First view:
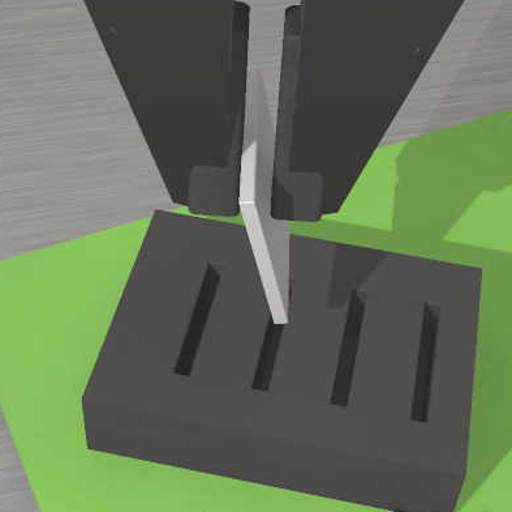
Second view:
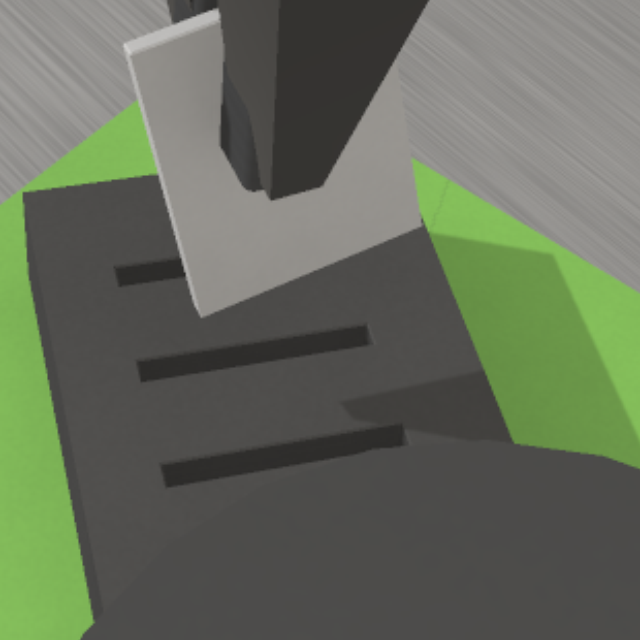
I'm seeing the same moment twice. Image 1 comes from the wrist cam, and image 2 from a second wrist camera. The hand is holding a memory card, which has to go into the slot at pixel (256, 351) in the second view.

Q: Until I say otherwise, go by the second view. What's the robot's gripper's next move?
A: Tilt the memory card's rear end 13° right and 6° closer to the camera, pivoting on its bottom. Twist it 9° clockwise, as seen from its rear end. Move the memory card 4.5 mm left and 1.8 mm closer to the camera. Then slide it straight in.
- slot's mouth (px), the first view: (274, 330)
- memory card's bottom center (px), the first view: (282, 259)
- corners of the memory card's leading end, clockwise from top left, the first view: (278, 200), (290, 199), (288, 324), (274, 324)
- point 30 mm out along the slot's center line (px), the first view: (286, 201)
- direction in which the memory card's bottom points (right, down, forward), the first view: [0.15, 0.58, 0.80]
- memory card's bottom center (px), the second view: (309, 266)
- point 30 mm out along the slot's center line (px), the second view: (273, 149)
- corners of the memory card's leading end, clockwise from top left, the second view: (194, 306), (413, 215), (422, 227), (201, 319)
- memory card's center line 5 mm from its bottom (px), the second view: (301, 229)
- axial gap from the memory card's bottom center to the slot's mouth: 12.2 mm
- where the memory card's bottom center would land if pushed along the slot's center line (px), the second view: (301, 342)
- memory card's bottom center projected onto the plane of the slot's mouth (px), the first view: (278, 308)
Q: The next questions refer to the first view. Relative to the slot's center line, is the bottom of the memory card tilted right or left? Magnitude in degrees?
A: 11° right
